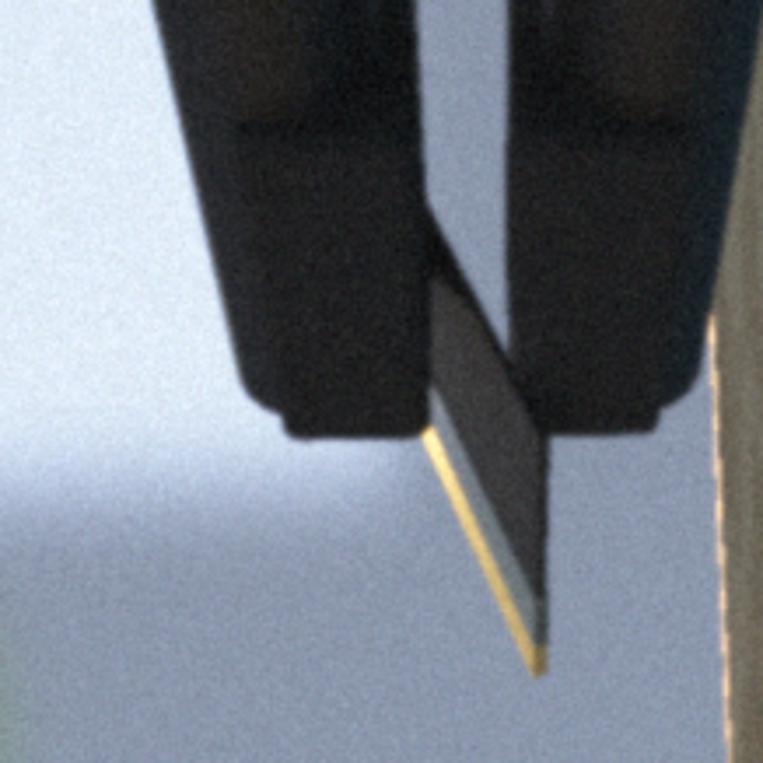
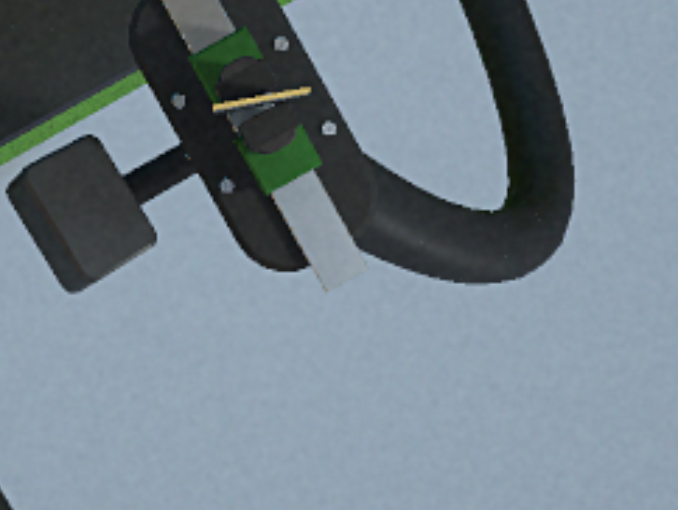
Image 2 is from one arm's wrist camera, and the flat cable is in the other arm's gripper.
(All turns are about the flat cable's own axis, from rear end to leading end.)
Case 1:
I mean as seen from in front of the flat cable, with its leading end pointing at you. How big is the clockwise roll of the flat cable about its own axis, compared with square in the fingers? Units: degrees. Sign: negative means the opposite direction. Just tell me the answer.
19

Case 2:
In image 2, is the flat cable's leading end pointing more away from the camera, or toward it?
Toward
